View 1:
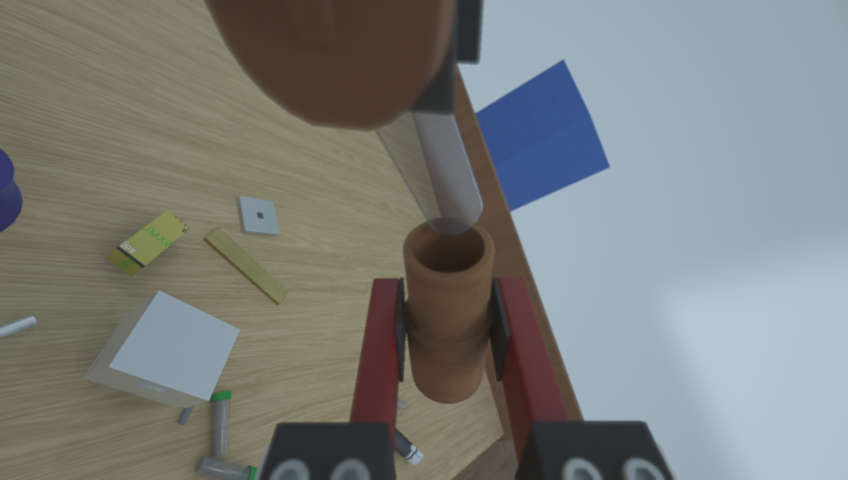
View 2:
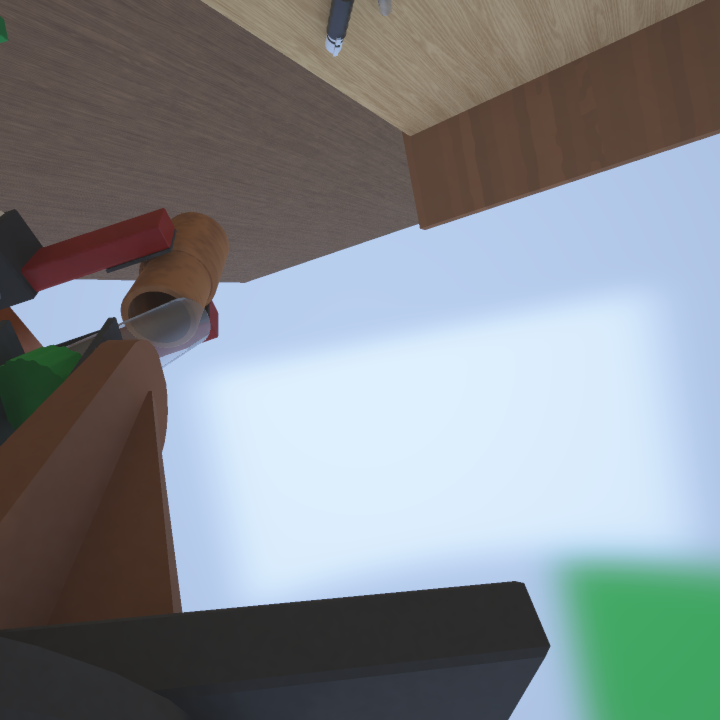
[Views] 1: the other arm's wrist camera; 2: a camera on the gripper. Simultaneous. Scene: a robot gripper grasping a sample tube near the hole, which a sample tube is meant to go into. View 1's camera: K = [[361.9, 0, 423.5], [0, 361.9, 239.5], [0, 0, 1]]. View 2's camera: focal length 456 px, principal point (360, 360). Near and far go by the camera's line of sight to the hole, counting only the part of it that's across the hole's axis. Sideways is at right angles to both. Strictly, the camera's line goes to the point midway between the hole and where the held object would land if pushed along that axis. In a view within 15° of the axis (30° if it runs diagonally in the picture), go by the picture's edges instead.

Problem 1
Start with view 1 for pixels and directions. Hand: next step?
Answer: Tilt the sample tube's rear end 16° right and 14° farther from the camera, pivoting on its leading end. Shift the sample tube 1.3 mm left and 7.3 mm closer to the camera. Then guide it straight in.
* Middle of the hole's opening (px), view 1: (448, 245)
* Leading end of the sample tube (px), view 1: (455, 212)
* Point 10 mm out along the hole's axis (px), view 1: (448, 204)
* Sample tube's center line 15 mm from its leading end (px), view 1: (432, 162)
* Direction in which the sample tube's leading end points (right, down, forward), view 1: [0.33, 0.51, 0.79]
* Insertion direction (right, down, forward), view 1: [0.04, 0.72, 0.69]
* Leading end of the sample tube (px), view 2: (189, 320)
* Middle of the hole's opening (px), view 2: (159, 318)
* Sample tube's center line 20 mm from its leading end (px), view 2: (137, 349)
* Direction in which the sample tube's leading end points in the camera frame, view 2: [0.18, -0.36, 0.92]
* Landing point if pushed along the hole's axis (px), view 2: (191, 316)
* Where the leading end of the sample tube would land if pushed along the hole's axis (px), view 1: (455, 220)
